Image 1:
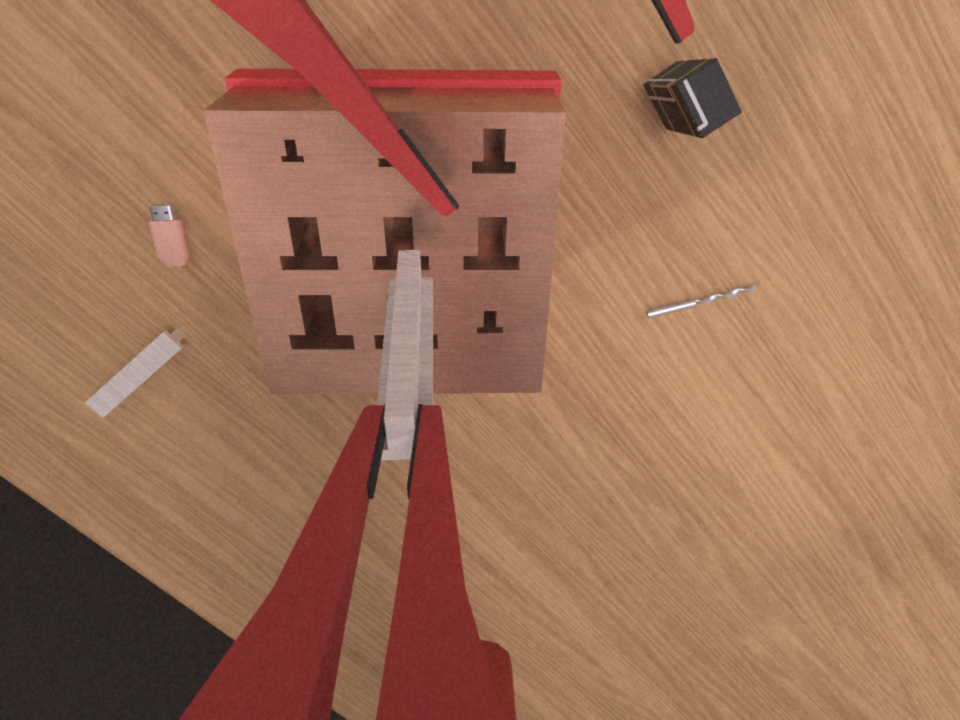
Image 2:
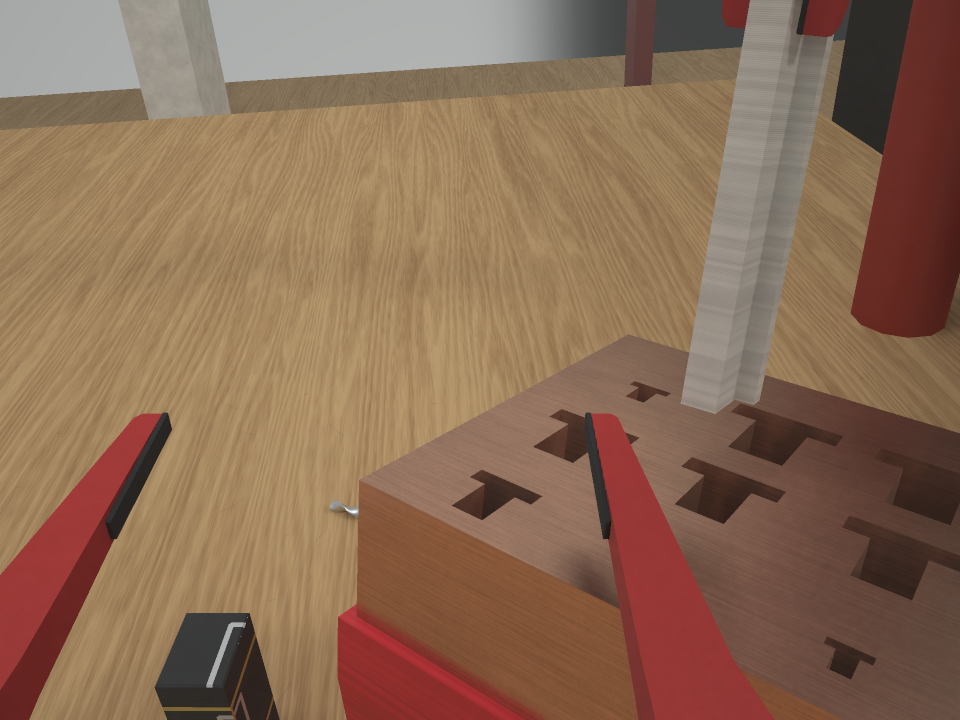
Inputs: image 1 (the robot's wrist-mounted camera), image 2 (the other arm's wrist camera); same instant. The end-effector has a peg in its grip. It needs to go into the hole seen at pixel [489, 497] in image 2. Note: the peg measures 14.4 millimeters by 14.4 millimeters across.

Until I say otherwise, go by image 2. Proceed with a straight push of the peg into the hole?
Not yet. Swing the peg's rear end 4.2° nearer to the camera, pivoting on its tip. Shift the peg 39.5 mm to the left and 18.1 mm nearer to the camera. Then push it straight in.
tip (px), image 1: (410, 269)
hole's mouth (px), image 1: (494, 151)
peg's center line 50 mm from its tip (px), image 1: (405, 365)
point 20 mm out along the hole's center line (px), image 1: (497, 172)
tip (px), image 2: (711, 399)
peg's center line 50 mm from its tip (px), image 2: (759, 137)
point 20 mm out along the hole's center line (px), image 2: (497, 403)
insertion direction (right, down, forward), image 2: [-0.07, 0.92, 0.38]
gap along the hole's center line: 19.3 mm
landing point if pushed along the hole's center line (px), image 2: (695, 483)
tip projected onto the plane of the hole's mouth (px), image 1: (413, 244)
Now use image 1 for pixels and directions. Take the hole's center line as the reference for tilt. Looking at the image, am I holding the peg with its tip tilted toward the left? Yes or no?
Yes
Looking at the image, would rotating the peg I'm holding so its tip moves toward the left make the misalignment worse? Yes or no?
Yes
